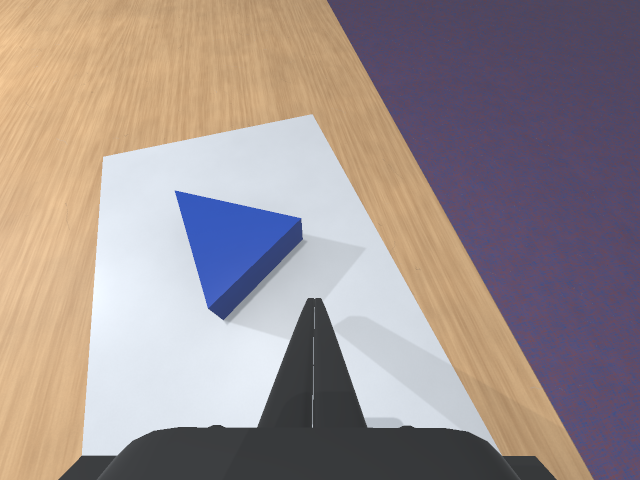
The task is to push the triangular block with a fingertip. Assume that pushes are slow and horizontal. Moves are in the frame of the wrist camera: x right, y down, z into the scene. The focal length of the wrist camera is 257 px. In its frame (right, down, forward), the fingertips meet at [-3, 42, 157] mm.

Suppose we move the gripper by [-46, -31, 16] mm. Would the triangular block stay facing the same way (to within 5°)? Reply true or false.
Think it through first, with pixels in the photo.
The push goes from [314, 307] to [247, 256].
In the photo, it goes mostly left.
The center of mass is at [233, 244].
The push's line passes through the center of mass.
Pushing left, through the center of mass, slides it with almost no turn.
Answer: true
